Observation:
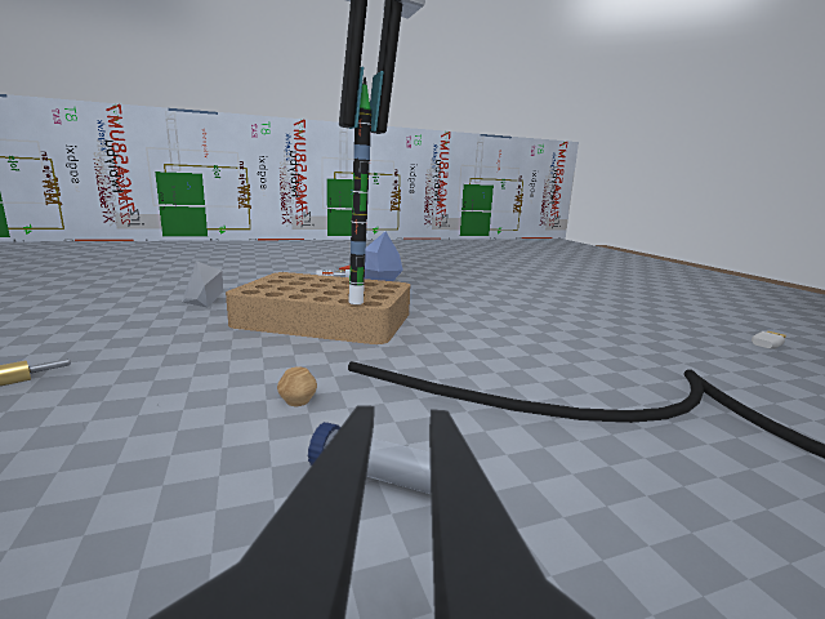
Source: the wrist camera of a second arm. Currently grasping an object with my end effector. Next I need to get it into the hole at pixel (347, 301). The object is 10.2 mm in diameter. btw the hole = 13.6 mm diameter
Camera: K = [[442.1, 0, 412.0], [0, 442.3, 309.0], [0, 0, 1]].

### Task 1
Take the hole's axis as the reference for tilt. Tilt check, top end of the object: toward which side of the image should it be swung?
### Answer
Left
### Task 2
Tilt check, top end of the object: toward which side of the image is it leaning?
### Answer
Right
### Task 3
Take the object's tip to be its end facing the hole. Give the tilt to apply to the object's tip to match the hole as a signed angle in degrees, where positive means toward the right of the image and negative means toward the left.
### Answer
+2°
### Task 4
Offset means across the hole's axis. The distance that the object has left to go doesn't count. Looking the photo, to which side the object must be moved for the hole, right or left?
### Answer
Left
